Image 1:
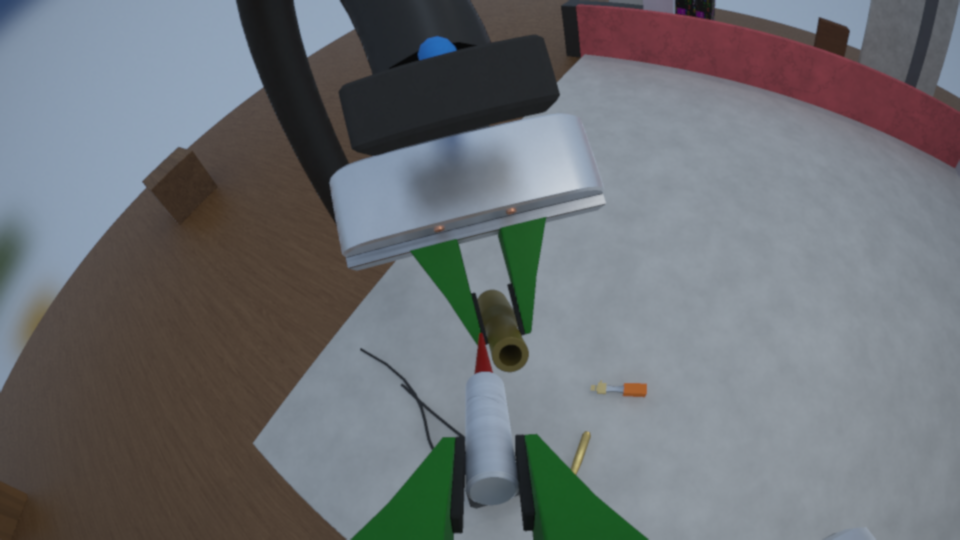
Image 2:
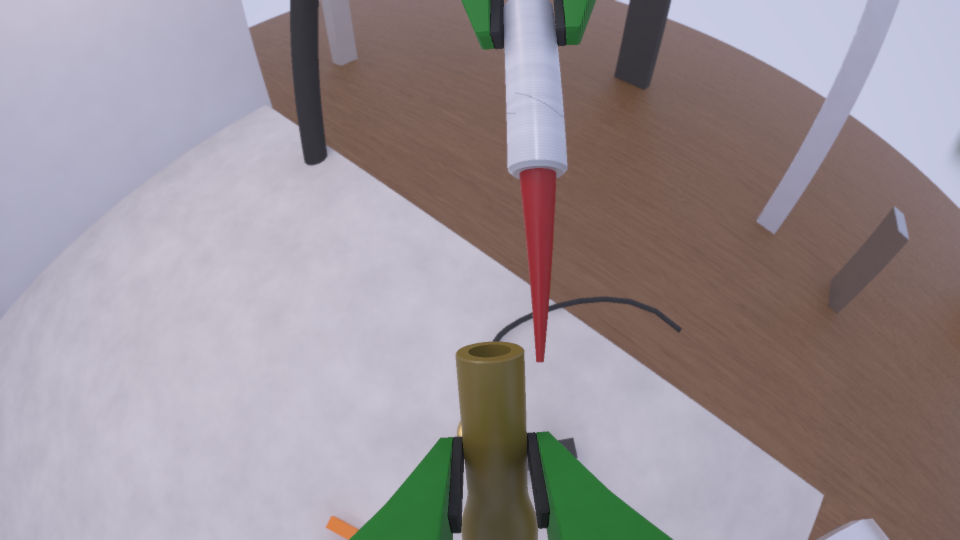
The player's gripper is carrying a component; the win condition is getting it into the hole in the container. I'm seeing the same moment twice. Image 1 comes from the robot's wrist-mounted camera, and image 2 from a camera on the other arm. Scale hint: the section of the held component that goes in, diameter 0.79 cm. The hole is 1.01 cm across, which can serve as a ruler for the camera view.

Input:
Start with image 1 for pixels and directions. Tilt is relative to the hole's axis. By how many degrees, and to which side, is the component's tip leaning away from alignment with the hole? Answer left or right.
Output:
3.6 degrees, right

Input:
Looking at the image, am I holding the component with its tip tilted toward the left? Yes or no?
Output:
No

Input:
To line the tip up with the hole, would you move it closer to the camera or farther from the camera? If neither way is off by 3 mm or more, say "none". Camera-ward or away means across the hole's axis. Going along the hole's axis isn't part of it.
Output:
farther

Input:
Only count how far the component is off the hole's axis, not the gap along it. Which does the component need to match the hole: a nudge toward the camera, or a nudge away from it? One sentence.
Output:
It needs a nudge away from the camera.

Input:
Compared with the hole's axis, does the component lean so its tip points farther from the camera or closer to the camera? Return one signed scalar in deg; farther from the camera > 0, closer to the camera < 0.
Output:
-9.2

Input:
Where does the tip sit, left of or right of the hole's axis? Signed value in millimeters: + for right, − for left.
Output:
-10
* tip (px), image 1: (480, 334)
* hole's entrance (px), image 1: (510, 355)
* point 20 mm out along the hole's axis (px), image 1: (517, 372)
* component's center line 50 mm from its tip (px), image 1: (486, 405)
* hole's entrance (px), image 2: (489, 350)
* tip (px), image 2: (540, 361)
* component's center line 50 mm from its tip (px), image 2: (535, 127)
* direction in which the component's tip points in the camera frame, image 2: [0.00, 1.00, -0.08]
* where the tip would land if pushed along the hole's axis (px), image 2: (540, 365)
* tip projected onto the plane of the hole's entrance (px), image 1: (480, 334)

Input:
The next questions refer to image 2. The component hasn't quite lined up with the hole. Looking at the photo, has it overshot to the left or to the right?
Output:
It has overshot to the right.

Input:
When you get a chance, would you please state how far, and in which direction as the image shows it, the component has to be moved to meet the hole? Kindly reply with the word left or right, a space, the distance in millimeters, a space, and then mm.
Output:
left 11 mm

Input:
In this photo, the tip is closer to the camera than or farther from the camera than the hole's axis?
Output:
closer

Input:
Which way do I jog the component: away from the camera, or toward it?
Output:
away
